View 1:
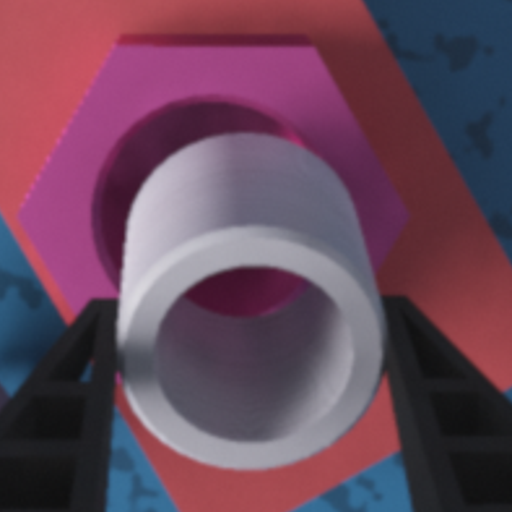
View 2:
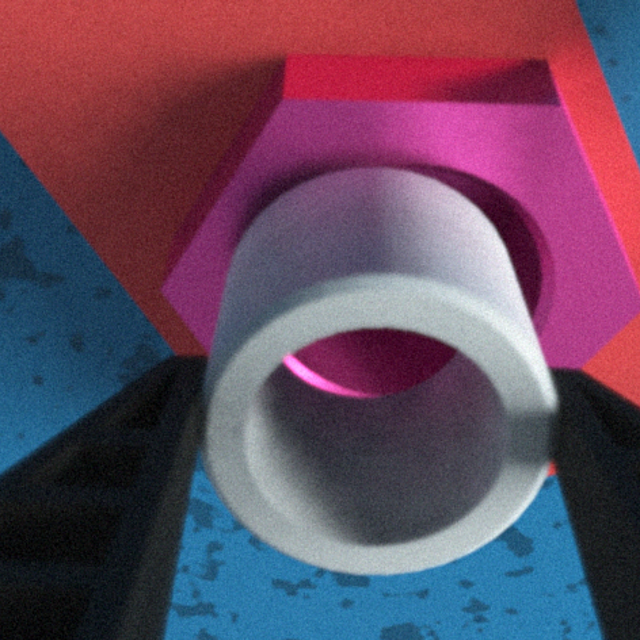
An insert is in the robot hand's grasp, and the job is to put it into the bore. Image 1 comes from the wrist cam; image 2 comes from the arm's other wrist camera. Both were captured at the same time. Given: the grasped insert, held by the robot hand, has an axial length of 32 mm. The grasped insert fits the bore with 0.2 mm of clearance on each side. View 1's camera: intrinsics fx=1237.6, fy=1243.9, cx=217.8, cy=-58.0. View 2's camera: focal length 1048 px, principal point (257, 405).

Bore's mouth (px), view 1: (213, 216)
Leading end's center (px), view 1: (243, 241)
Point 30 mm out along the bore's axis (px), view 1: (216, 280)
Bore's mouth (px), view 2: (400, 298)
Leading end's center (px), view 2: (367, 307)
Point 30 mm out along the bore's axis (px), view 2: (411, 456)
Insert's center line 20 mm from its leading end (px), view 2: (372, 386)
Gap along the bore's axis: 5.5 mm
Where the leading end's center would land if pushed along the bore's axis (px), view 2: (367, 282)
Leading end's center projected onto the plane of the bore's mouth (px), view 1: (241, 230)
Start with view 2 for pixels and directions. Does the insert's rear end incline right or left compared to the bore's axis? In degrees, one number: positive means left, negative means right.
-0.9
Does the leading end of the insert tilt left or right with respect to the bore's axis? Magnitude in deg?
0.9 degrees left
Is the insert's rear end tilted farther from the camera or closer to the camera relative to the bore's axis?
Closer
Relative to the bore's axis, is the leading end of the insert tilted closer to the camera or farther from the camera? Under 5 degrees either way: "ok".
Farther
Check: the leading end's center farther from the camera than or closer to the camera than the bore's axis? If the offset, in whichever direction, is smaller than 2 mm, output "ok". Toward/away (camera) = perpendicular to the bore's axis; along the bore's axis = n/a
Closer
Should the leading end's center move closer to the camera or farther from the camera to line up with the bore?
Farther
